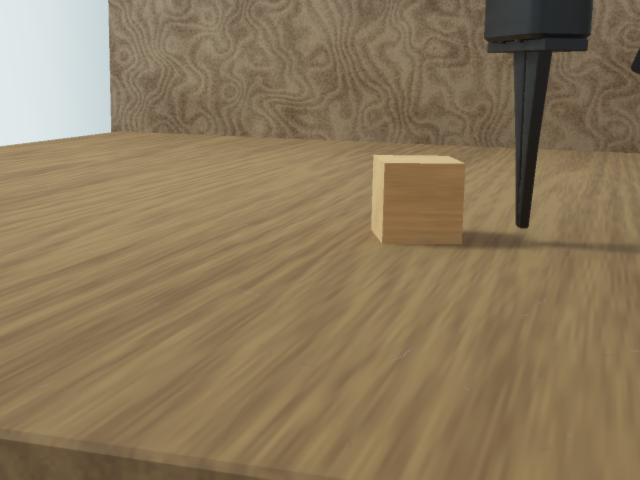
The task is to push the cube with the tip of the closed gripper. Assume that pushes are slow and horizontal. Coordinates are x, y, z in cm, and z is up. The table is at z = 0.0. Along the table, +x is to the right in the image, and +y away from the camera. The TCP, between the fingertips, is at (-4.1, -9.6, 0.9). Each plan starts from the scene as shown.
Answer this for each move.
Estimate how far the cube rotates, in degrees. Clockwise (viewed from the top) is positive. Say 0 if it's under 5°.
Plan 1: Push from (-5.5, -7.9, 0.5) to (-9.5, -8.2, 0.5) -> 0
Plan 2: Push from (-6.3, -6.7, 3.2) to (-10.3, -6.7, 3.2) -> -26
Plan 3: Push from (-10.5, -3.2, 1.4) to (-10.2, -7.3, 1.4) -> 0
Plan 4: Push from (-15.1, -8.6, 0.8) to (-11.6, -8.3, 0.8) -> 0
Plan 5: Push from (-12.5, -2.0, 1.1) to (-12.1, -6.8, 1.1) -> -21
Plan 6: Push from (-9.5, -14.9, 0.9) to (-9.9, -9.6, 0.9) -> 0
